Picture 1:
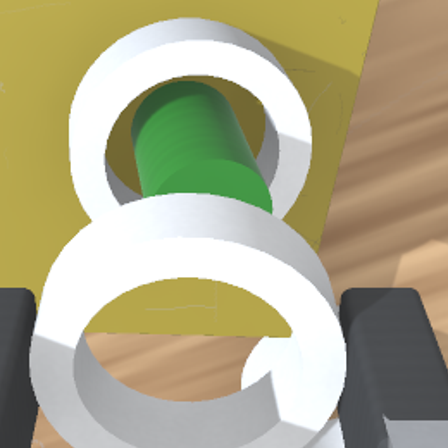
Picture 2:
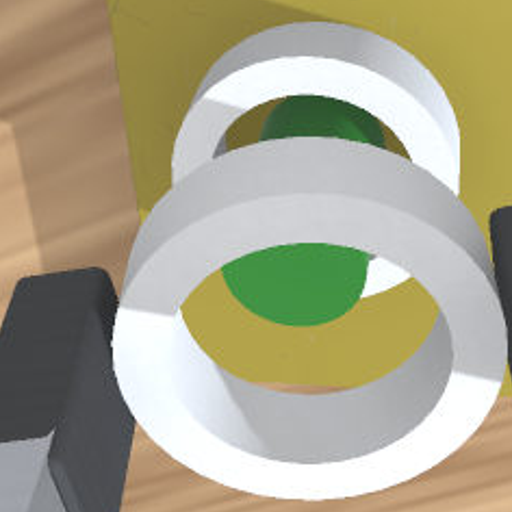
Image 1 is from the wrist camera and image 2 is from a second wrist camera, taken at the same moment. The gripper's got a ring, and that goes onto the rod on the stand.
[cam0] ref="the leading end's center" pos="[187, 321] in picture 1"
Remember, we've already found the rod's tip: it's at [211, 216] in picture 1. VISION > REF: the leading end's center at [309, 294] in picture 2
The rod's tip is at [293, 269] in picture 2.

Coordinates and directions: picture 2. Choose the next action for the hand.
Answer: Tilt the ring's back end 7° left and 3° farther from the camera, pivoting on its leading end. Shift the ring 6.5 mm farther from the camera. Then push it straight on.
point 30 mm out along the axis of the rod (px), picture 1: [269, 400]
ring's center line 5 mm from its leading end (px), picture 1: [187, 352]
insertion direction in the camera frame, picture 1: [-0.14, -0.54, 0.83]
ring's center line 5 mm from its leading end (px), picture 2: [309, 334]
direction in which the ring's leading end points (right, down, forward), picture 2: [0.00, -0.55, 0.84]
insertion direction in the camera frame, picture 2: [0.13, -0.56, 0.82]
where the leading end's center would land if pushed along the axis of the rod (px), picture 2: [326, 217]
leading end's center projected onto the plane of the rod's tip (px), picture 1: [174, 261]
